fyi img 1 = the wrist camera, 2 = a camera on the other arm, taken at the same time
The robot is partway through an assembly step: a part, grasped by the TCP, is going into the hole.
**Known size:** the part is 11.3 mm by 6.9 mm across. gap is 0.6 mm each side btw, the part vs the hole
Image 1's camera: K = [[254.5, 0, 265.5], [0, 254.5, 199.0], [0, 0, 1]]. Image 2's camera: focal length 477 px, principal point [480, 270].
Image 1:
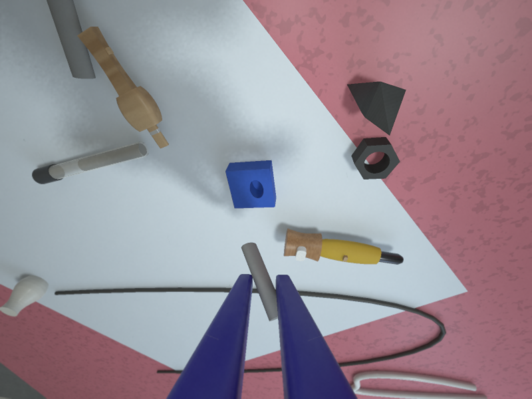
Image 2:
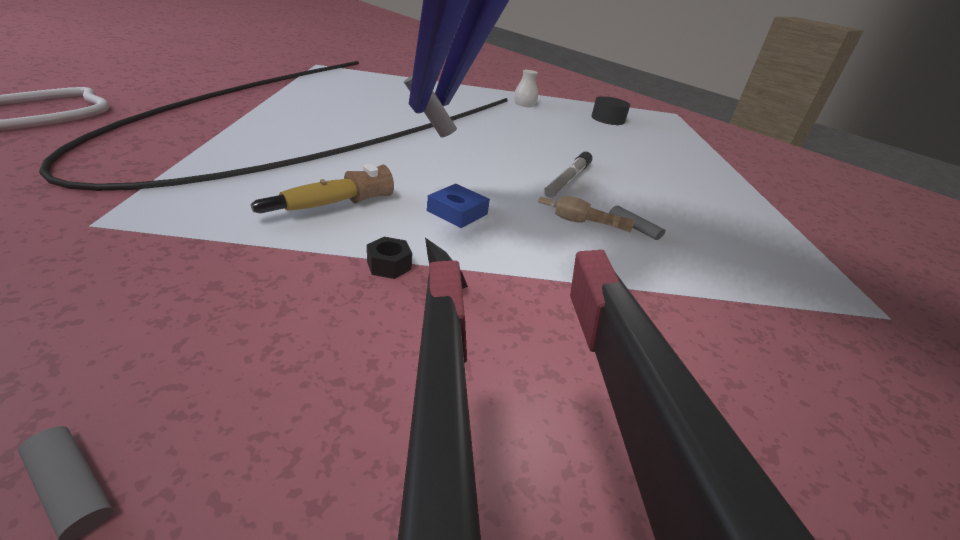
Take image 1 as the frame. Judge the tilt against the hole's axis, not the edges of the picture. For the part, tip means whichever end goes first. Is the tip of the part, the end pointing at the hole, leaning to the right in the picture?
No
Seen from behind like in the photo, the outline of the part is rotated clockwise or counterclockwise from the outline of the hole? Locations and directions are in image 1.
counterclockwise
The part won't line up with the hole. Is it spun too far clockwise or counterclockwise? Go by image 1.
It's spun 19° too far counterclockwise.
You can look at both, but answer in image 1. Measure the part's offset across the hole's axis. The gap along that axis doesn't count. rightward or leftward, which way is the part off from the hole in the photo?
rightward
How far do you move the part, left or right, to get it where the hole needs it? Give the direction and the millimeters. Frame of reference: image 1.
3 mm left
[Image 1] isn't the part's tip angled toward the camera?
yes
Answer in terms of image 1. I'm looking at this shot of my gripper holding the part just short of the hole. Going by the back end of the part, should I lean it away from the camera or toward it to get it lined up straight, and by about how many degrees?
Toward the camera, 19°
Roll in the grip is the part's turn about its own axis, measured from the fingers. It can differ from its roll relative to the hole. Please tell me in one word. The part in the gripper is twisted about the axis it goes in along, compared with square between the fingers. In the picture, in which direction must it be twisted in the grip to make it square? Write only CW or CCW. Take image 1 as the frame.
CW
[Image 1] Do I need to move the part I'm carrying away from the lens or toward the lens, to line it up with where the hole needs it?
I need to move it toward the lens.
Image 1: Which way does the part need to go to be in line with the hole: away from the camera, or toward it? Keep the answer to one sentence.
It needs to go toward the camera.
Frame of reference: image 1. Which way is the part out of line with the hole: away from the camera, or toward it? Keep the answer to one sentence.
It is out of line away from the camera.
